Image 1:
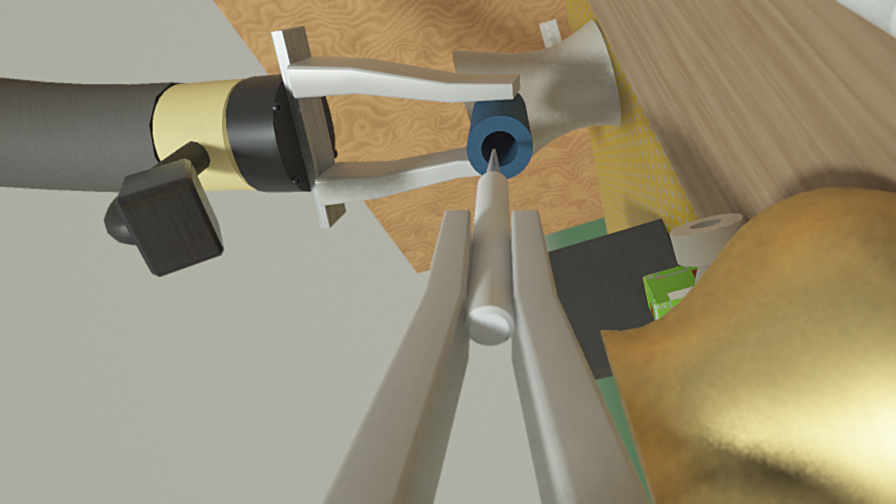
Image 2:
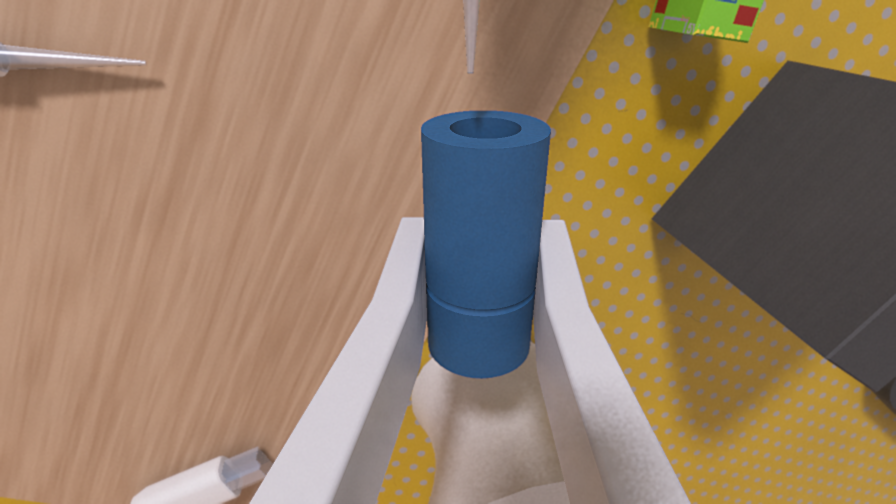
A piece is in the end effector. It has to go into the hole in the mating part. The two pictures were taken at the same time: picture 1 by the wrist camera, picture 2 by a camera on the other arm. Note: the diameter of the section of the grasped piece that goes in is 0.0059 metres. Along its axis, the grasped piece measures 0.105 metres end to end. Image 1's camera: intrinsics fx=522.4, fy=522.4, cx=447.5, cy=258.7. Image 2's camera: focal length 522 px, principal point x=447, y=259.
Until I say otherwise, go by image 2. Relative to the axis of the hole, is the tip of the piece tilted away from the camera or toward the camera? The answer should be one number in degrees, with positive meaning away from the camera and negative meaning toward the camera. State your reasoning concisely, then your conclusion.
Tip at x=470, y=72
10 mm back along its center line: x=471, y=12
If it were straight, that would be at x=471, y=12
The difference has a component of 0.0 px away from the camera
At about 0.62 px/mm, that's 0.0 / 0.62 = 0.0 mm
Its rear end leans asin(0.0 / 10) = 0° that way
Answer: 0

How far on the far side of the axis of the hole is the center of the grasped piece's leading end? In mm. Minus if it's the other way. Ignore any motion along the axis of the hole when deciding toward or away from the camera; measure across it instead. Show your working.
Image 2: tip at x=470, y=72, hole at x=485, y=127
Image 1: tip at x=494, y=150, hole at x=499, y=149
Let g be the gap along the axis, d the offset away from image 2's camera, and s the offset to the right in image 2
s ≈ -3.1 mm
In image 2 it looks 9.5 mm out along the axis: 0.96 g + 0.29 d = 9.5
In image 1 it looks -1.9 mm across the axis (right is positive): 1.0 d + 0.09 s = -1.9
Solving: g = 10.4 mm, d = -1.6 mm
Answer: -1.6

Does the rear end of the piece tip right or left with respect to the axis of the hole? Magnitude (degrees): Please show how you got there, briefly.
Tip at x=470, y=72
10 mm back along its center line: x=471, y=12
If it were straight, that would be at x=471, y=12
The difference has a component of 0.0 px left
At about 5.85 px/mm, that's 0.0 / 5.85 = 0.0 mm
Its rear end leans asin(0.0 / 10) = 0° that way
Answer: 0 degrees

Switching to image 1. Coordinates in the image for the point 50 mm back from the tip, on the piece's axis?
x=492, y=207

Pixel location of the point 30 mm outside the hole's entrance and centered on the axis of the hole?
x=499, y=177

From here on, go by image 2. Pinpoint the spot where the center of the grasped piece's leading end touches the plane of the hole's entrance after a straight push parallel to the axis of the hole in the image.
x=469, y=129

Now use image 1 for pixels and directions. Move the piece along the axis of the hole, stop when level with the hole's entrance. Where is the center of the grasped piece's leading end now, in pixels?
x=494, y=141
